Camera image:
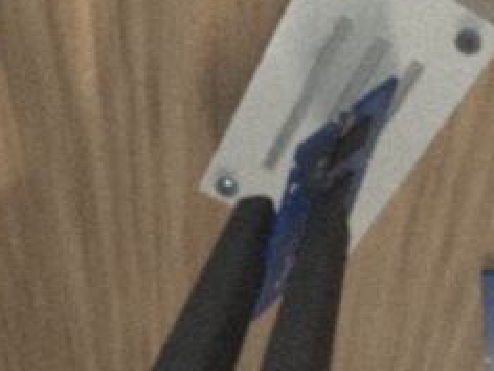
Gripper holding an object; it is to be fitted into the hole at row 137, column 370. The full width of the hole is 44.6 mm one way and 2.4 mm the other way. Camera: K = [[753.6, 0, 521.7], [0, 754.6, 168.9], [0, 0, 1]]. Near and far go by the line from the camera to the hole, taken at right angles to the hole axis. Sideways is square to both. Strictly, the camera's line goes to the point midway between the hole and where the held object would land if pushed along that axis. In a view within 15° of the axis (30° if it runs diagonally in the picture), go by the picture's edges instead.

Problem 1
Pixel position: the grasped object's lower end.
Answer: (367, 158)

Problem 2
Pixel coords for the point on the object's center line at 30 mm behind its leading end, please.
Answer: (287, 229)

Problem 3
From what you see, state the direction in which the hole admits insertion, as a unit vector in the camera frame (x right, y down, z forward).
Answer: [0.09, -0.60, 0.79]

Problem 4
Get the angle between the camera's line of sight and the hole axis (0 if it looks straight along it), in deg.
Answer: 38.6°

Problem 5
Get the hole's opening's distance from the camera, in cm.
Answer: 16.6 cm

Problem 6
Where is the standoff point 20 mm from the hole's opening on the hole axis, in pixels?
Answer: (343, 196)

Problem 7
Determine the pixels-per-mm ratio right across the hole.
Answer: 4.7

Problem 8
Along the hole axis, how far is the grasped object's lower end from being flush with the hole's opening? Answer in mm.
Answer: 1.5 mm

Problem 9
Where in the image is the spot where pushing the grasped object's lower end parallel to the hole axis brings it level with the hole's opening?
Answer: (369, 154)

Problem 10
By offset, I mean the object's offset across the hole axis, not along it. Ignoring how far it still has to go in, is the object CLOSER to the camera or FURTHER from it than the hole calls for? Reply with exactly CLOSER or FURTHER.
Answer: FURTHER

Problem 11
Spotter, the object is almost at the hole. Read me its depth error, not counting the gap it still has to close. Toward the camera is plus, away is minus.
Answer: -4.4 mm

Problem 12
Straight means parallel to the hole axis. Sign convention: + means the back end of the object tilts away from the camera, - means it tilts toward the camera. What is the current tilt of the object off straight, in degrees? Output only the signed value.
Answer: -2.3

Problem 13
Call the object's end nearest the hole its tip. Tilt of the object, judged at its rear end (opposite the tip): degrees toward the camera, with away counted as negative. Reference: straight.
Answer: 2.3°

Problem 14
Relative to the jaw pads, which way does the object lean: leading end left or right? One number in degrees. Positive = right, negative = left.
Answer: 18.7

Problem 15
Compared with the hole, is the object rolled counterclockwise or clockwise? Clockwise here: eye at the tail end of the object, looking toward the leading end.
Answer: counterclockwise

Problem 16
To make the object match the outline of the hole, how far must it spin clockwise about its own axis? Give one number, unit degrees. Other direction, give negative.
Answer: 11.3

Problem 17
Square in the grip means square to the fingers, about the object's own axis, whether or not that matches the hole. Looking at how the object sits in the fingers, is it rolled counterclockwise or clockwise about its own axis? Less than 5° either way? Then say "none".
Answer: clockwise

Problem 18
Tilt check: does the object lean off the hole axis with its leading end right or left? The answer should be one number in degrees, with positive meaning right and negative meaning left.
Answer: 15.9

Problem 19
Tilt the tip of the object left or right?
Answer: Left
